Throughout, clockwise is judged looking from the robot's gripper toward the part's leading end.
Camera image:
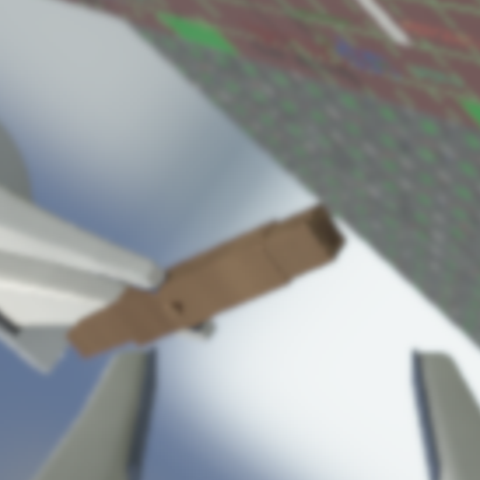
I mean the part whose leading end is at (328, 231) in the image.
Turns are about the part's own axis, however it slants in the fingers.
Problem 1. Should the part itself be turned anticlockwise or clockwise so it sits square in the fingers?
clockwise

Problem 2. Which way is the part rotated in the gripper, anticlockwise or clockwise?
anticlockwise
